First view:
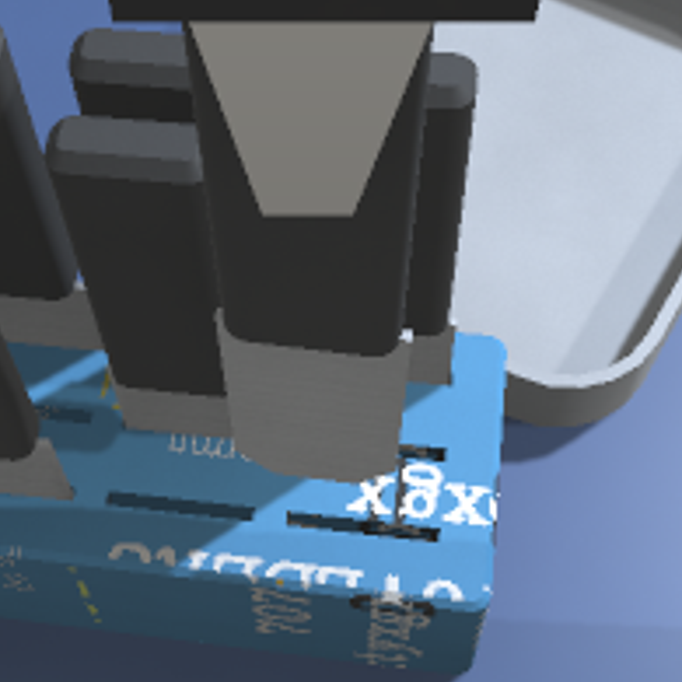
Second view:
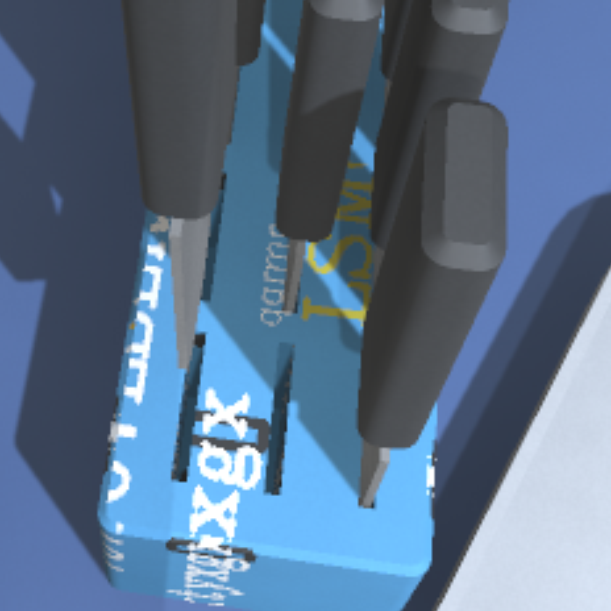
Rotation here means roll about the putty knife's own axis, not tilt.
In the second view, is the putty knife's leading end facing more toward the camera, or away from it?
Away
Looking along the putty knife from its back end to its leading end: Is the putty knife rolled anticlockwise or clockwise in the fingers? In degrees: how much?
Clockwise, 8.0 deg
